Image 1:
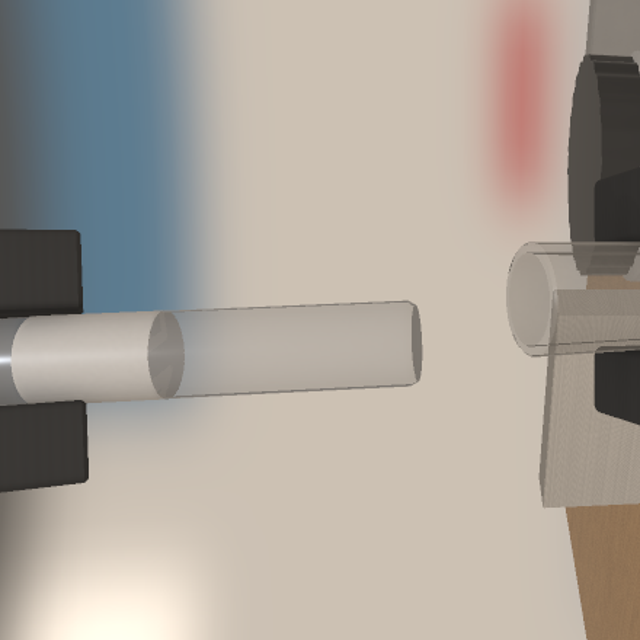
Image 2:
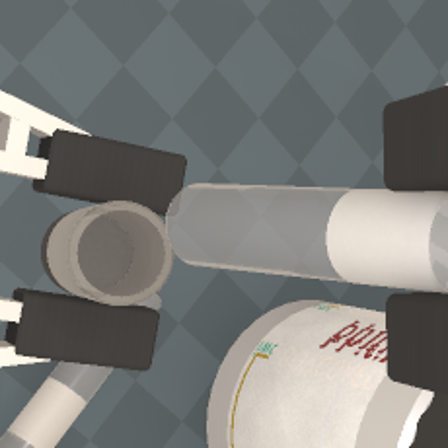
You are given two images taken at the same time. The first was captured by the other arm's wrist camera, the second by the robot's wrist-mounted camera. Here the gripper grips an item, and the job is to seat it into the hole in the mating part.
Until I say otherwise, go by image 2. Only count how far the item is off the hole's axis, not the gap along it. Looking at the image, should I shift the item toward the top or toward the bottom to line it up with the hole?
Shift it toward the bottom of the image.

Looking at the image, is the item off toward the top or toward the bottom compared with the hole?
It's off toward the top of the image.

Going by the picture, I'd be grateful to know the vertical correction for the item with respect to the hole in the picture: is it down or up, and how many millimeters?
Down, 4.1 mm

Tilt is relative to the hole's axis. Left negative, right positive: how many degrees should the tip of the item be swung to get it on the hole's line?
26°

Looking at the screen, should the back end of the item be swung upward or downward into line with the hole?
upward

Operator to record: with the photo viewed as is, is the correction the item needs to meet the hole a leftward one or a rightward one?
Leftward
